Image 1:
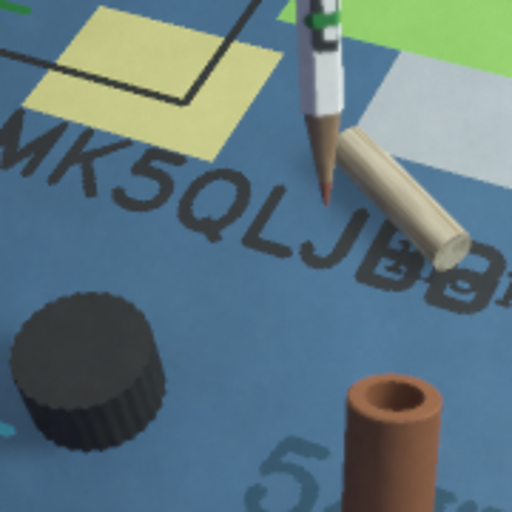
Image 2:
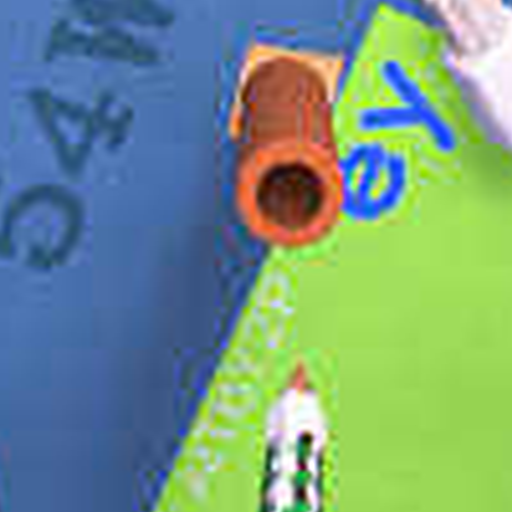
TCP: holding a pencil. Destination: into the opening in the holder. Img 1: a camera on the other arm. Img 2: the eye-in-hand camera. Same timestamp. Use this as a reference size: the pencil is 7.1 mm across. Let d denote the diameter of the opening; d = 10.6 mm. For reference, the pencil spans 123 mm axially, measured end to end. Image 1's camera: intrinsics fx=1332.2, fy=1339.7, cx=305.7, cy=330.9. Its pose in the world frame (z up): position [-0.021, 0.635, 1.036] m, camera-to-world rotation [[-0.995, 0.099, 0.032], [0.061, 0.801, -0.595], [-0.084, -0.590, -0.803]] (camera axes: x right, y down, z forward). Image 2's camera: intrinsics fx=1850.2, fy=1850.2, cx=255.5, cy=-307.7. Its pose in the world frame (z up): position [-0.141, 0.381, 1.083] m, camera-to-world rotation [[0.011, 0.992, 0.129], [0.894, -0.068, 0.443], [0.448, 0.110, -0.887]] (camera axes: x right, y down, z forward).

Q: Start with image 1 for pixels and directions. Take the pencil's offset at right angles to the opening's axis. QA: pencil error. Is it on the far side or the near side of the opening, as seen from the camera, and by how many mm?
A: Near side, 1.5 mm
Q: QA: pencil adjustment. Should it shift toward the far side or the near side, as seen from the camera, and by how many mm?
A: Far side, 1.5 mm
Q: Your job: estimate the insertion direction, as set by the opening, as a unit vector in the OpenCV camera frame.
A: [-0.03, 0.89, 0.45]
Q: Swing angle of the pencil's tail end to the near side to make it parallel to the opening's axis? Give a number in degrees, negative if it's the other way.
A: 2.8
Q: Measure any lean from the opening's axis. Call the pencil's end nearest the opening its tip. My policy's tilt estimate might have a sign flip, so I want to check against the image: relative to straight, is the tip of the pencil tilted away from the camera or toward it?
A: The tip is tilted toward the camera.
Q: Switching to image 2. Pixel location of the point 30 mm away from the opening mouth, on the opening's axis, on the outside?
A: [294, 254]
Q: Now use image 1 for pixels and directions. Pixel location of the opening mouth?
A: [394, 395]
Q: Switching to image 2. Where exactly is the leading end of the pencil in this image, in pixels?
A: [300, 363]
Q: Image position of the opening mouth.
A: [290, 194]
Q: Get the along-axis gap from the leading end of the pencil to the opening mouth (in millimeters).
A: 35.3 mm
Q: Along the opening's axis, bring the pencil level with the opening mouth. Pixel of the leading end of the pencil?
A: [295, 280]
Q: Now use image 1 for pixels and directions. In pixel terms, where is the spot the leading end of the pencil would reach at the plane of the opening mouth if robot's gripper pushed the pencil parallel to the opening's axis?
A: [319, 396]
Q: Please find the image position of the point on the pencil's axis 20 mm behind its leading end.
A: [320, 81]
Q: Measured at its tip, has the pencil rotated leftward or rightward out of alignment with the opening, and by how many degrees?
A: Rightward, 4.3°
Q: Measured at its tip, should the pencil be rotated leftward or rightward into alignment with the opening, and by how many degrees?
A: Leftward, 4.3°
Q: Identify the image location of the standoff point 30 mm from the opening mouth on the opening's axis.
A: [404, 235]
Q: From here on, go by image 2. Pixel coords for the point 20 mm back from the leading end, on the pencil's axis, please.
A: [295, 433]
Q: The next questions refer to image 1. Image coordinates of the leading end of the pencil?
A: [326, 205]
